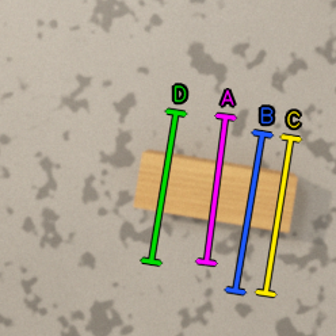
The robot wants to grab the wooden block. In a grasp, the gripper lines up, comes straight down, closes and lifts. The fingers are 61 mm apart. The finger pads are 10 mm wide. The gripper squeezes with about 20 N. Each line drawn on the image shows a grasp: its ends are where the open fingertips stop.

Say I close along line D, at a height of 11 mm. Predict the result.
It's held firmly, and lifts cleanly.
